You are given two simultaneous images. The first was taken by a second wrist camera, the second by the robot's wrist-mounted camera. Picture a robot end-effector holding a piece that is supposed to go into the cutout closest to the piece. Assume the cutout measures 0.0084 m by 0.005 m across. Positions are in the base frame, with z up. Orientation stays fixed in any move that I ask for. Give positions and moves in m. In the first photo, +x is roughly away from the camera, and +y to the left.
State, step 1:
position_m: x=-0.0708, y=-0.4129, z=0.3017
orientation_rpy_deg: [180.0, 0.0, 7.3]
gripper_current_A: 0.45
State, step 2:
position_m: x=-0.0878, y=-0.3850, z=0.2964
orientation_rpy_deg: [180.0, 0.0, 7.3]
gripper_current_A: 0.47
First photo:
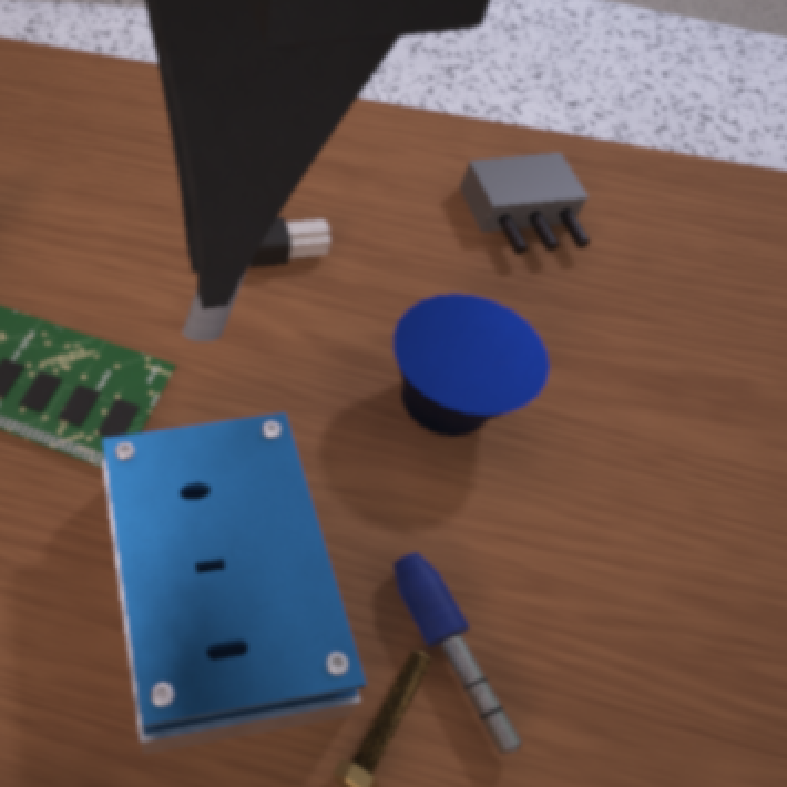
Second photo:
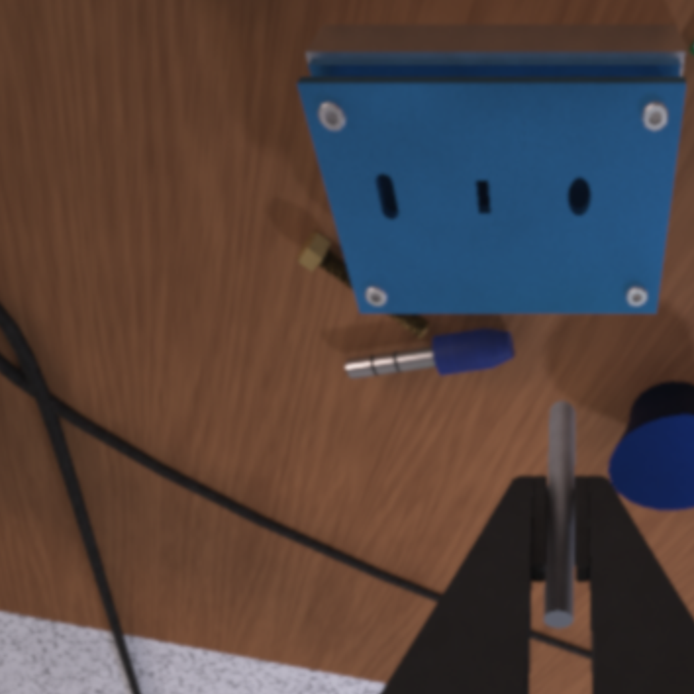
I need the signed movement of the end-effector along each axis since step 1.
x=-0.0170, y=0.0279, z=-0.0053
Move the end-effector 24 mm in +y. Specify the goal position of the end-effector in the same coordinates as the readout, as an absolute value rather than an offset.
x=-0.0878, y=-0.3610, z=0.2964
